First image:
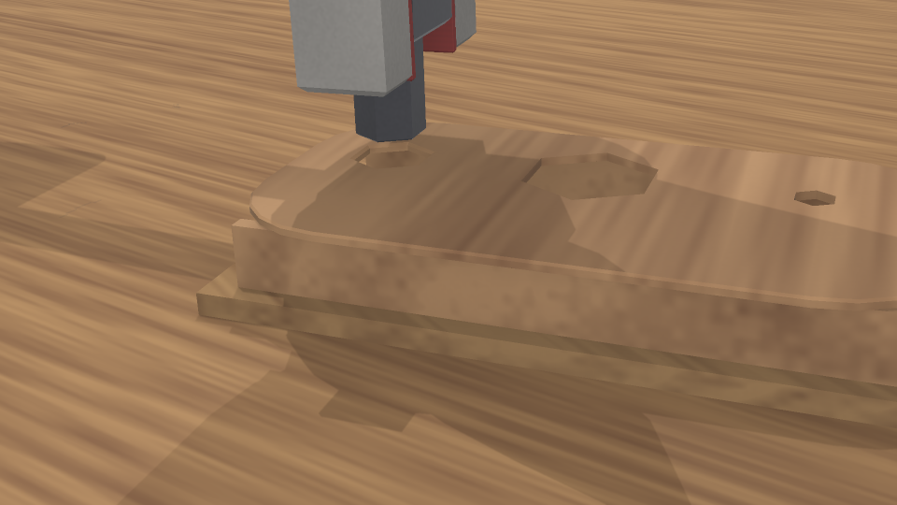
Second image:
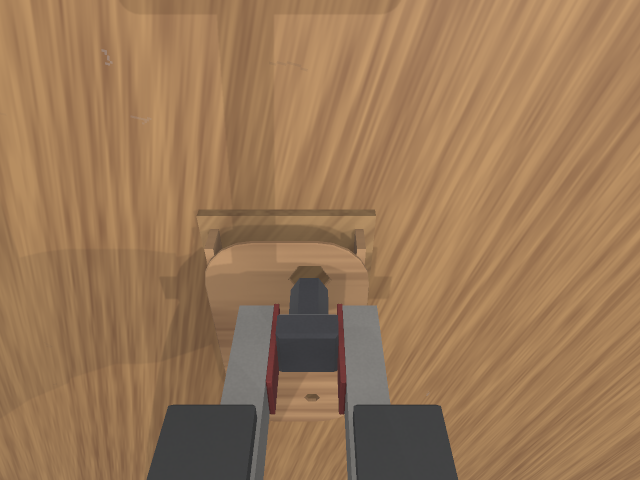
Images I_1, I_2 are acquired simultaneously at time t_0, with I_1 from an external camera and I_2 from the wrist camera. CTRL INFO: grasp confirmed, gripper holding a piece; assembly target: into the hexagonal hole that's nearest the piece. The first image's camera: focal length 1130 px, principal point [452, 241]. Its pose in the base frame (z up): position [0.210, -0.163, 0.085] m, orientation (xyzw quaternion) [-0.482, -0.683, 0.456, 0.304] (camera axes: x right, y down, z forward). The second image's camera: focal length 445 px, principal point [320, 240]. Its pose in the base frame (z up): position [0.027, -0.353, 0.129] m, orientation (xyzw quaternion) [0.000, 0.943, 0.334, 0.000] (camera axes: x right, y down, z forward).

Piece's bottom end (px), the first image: [391, 132]
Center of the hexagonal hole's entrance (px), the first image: [392, 155]
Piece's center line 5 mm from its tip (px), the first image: [389, 105]
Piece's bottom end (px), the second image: [309, 289]
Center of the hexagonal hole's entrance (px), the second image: [309, 280]
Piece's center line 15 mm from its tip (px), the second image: [308, 322]
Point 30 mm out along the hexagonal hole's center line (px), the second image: [307, 350]
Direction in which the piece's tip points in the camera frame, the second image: [0.00, -0.63, 0.78]
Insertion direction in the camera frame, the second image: [0.00, -0.63, 0.78]
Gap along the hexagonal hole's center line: 4.4 mm
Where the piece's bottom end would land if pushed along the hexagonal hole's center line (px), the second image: [309, 280]
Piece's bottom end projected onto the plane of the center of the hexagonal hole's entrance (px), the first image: [392, 154]

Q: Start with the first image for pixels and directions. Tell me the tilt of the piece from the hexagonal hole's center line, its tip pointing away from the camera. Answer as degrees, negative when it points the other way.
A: 0

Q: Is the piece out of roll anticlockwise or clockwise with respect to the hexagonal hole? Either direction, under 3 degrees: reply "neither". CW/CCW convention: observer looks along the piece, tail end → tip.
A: neither

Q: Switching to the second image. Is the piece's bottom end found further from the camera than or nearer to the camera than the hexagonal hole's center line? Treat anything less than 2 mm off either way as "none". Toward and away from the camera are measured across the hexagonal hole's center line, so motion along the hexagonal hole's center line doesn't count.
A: none
